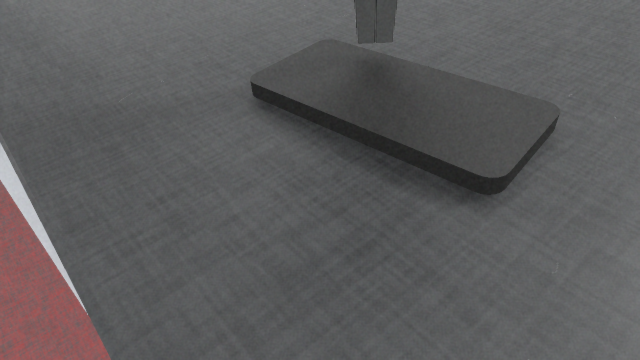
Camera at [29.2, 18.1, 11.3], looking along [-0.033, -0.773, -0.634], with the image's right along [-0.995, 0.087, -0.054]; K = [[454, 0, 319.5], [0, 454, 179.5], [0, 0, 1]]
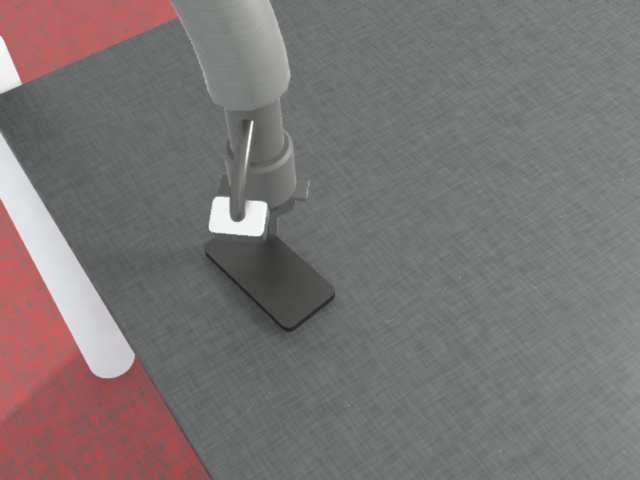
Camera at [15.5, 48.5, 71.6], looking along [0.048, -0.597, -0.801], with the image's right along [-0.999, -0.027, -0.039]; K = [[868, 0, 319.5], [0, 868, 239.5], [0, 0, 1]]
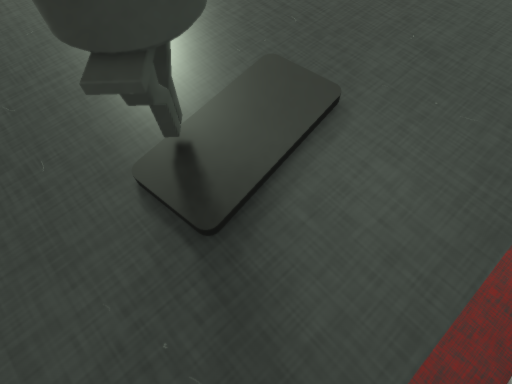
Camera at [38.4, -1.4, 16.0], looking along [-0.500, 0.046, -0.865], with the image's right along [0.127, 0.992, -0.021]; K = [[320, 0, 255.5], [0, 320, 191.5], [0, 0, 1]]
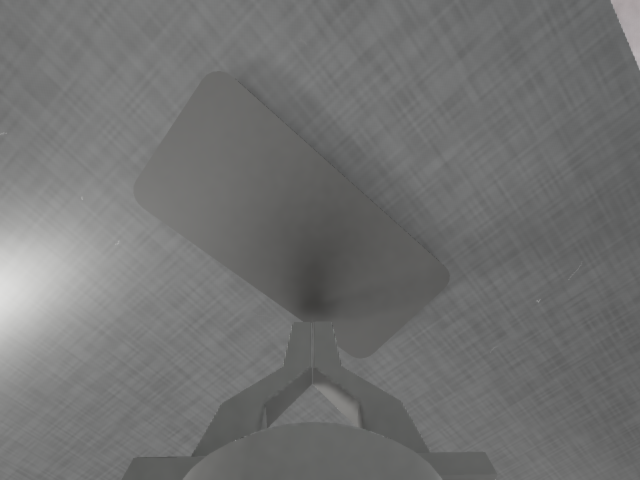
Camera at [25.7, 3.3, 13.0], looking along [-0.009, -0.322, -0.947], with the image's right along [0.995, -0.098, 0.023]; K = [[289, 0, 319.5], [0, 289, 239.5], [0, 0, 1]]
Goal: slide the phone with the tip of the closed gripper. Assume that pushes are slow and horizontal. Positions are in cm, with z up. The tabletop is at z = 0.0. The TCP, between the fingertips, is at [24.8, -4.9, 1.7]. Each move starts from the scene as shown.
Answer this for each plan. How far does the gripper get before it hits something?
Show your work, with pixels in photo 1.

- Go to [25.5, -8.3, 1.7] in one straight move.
Path of the gripper's tip: [374, 39] to [352, 17]
Height above the table: 1.7 cm to 1.7 cm
Nothing is in the way.
Answer: All the way

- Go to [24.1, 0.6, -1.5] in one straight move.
Path of the gripper's tip: [374, 39] to [409, 146]
Height above the table: 1.7 cm to -1.5 cm
After 1.8 cm, a finger hits the phone at [401, 70].
Answer: About 1.8 cm

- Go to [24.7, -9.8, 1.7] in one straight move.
Path of the gripper's tip: [374, 39] to [361, 8]
Height above the table: 1.7 cm to 1.7 cm
Nothing is in the way.
Answer: All the way
